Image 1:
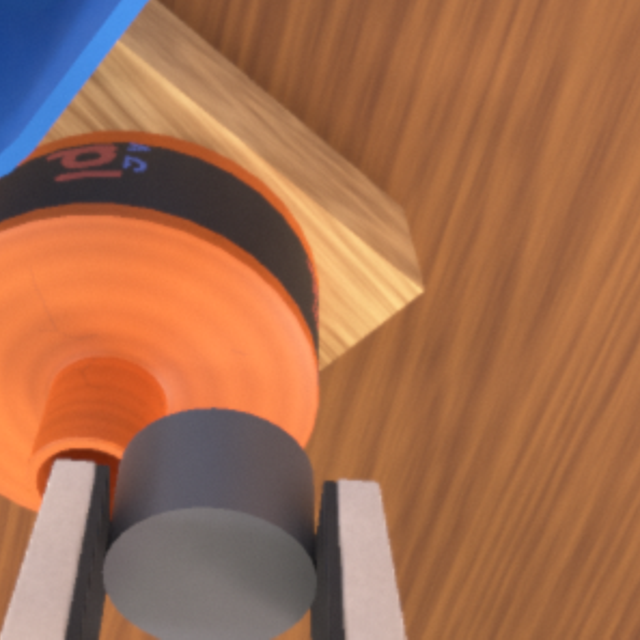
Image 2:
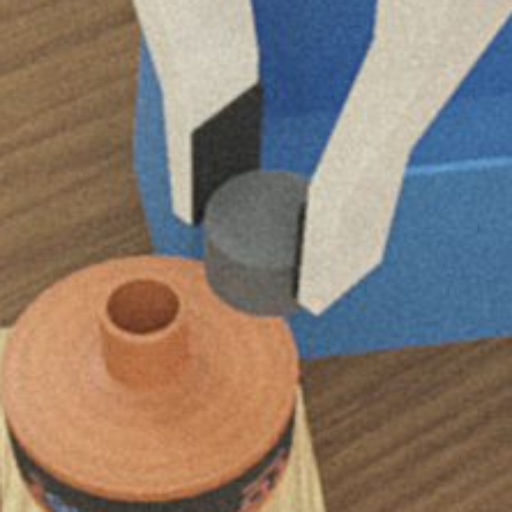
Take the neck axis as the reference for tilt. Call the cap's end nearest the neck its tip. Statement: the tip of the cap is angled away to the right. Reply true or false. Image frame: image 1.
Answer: false
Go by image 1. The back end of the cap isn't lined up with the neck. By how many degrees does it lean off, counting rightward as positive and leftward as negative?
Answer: +2°
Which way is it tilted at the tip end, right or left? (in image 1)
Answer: left
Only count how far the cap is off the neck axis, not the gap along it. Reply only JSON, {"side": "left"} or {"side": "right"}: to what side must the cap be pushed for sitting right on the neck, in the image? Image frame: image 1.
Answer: {"side": "left"}
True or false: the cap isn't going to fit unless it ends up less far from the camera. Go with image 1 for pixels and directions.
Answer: False
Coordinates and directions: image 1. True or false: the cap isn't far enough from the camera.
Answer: True
